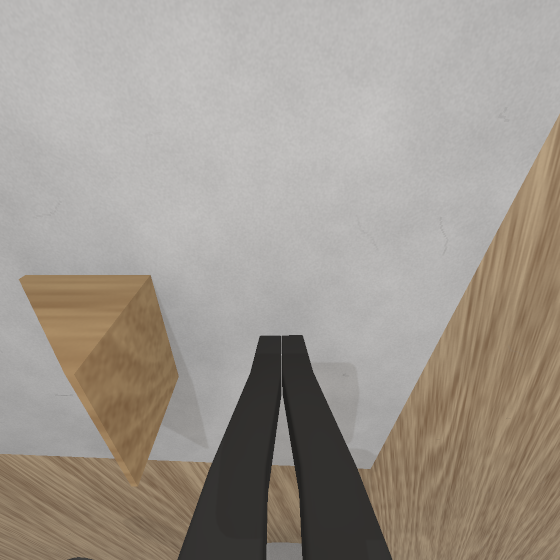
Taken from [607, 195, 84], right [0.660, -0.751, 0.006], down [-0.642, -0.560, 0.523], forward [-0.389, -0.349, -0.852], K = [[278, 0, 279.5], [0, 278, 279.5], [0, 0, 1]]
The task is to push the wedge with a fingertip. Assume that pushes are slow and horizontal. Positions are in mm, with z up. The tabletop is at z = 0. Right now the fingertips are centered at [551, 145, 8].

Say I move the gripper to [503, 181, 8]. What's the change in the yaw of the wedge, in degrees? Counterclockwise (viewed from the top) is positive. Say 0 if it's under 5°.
-25
